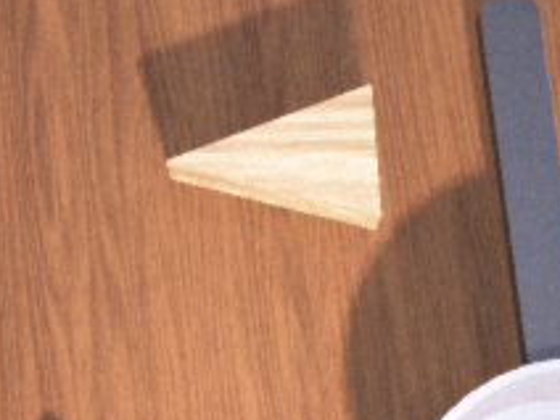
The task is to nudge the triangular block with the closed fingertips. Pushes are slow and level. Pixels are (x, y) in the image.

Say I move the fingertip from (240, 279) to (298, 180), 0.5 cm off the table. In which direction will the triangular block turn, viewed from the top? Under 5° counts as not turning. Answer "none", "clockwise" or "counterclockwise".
none

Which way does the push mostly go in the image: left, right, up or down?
up
